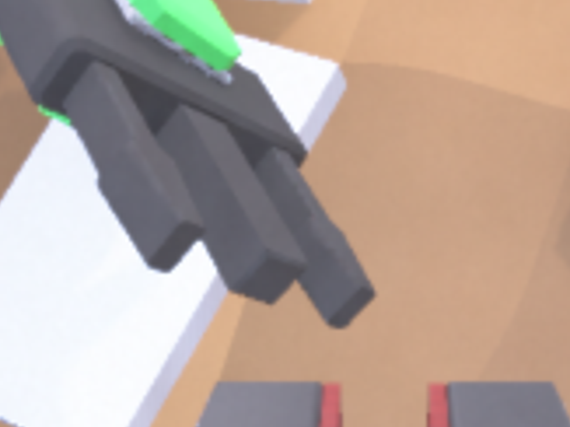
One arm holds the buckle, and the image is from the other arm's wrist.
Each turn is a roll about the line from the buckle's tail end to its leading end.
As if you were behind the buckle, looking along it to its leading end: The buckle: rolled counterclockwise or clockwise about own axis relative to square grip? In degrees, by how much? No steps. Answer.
clockwise, 5°

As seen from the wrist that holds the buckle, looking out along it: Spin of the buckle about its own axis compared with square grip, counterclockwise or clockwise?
clockwise

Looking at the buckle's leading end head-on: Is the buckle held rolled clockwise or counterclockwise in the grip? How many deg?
counterclockwise, 5°

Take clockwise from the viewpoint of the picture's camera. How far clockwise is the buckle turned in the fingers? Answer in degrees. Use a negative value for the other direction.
-5
